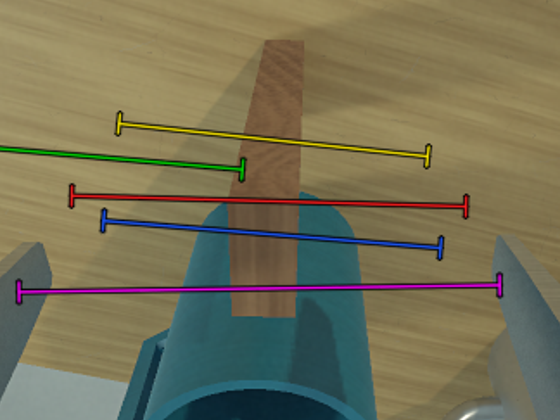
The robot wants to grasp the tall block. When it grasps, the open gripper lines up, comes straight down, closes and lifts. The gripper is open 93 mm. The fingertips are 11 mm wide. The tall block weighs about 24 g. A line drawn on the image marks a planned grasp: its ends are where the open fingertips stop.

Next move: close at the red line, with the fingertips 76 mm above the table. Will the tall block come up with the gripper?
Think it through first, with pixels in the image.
Open fingertips: (71, 195) and (465, 206)
Way in: clear.
The fingers overlap it by 20 mm from their tips.
Width at the pads: 13 mm
Once gripped, the pads press on it head-on.
Weight: about 24 g
Center of mass: (276, 145), 1 mm horizontally from the middle of where it's gripped
The pads can hold that.
Answer: Yes
